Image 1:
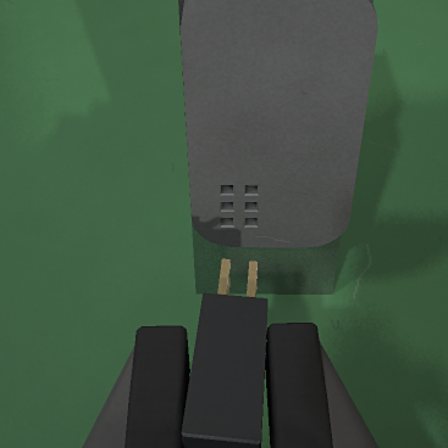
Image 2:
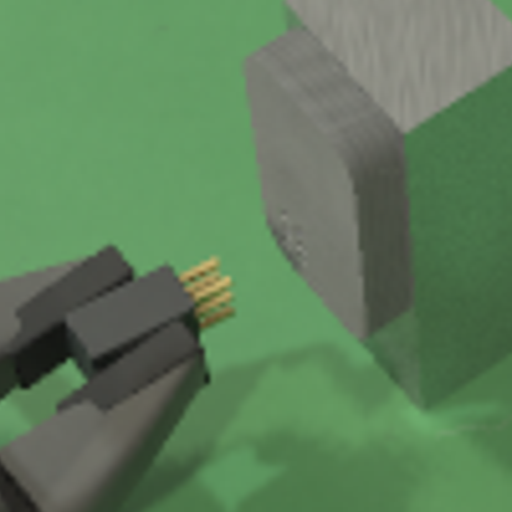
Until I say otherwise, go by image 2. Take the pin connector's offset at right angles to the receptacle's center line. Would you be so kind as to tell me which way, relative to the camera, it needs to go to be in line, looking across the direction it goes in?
Toward the camera
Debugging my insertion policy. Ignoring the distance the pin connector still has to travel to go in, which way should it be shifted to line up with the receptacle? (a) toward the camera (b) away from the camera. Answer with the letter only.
a
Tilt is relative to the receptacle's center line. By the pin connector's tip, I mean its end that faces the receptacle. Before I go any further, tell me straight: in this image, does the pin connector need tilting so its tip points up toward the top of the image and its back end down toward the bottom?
Yes
